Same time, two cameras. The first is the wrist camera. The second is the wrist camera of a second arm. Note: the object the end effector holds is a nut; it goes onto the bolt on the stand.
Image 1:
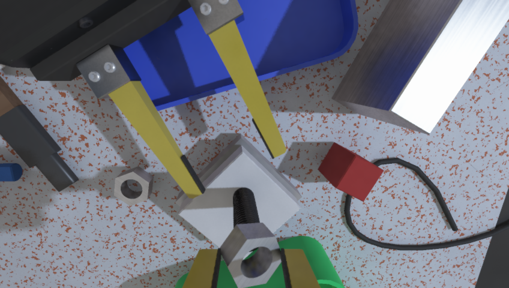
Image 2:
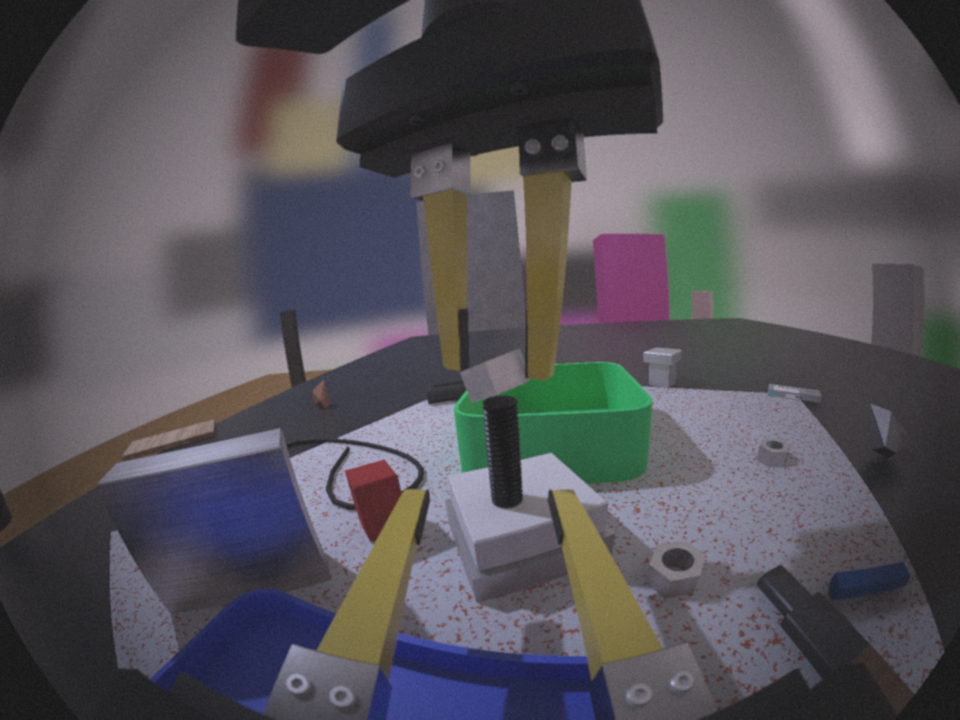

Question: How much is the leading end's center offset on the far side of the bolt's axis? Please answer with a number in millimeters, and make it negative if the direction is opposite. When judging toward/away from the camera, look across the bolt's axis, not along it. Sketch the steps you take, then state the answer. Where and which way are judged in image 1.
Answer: Image 1: leading end at (245, 245), bolt at (248, 240)
Image 2: leading end at (502, 389), bolt at (499, 400)
Let g be the gap along the axis, d the offset away from image 1's camera, and s the offset to the right in image 1
s ≈ -1.4 mm
In image 1 it looks 1.9 mm out along the axis: 0.56 g + 0.83 d + 0.01 s = 1.9
In image 2 it looks 3.4 mm out along the axis: 0.95 g + 0.28 d + 0.11 s = 3.4
Solving: g = 3.8 mm, d = -0.3 mm
Final answer: -0.3
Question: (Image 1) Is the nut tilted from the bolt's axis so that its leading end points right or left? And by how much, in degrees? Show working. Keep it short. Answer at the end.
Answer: Leading end at (245, 245)
10 mm back along its center line: (256, 262)
If it were straight, that would be at (247, 263)
The difference has a component of 9.7 px right
At about 2.85 px/mm, that's 9.7 / 2.85 = 3.4 mm
Its tail end leans asin(3.4 / 10) = 20° that way, so its leading end points left
Final answer: left, 20 degrees
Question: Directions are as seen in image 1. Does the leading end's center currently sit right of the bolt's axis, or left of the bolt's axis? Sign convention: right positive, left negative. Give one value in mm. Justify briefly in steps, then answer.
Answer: Leading end at (245, 245), bolt at (248, 240)
Gap along the axis ≈ 3.8 mm
Pushed straight on, it lands at (245, 239)
Its miss has a component of 3.6 px left
Scale that way ≈ 2.5 px/mm
Offset = 3.6 / 2.5 = 1.4 mm
Final answer: -1.4
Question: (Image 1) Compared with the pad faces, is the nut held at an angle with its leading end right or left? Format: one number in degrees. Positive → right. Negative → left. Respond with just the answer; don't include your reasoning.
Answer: -24
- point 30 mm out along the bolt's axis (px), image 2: (492, 308)
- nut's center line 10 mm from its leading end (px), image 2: (491, 360)
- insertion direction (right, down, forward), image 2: [0.09, 0.98, 0.20]
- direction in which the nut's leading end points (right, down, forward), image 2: [0.37, 0.93, 0.00]
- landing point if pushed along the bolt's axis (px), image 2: (503, 400)
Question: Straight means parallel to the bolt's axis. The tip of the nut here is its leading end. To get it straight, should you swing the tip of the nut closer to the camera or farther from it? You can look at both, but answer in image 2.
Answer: farther
